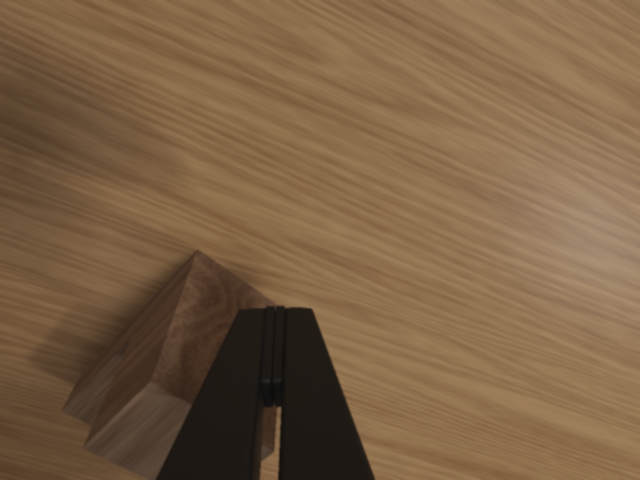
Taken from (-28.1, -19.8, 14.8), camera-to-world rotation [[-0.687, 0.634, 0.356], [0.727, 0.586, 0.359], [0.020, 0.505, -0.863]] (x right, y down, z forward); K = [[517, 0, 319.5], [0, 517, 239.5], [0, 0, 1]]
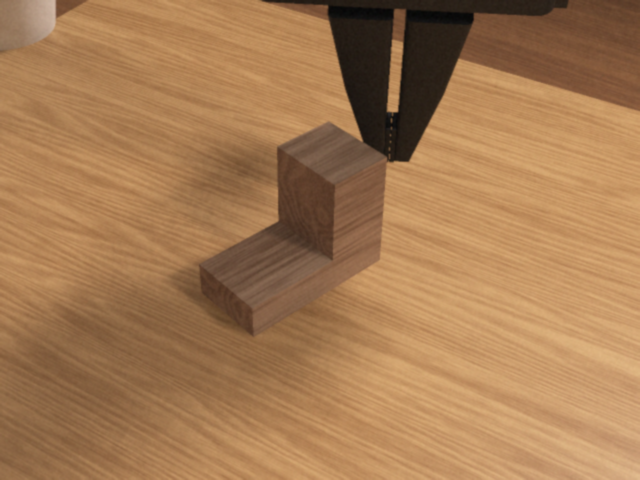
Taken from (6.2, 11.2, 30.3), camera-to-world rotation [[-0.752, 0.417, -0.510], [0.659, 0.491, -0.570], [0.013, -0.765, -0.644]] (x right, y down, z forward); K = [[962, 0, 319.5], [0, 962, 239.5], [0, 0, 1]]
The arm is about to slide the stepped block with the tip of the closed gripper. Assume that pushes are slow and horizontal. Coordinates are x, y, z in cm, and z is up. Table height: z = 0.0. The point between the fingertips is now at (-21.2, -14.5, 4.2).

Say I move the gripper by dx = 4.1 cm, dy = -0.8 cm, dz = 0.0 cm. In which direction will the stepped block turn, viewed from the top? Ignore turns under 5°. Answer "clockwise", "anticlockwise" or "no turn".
anticlockwise
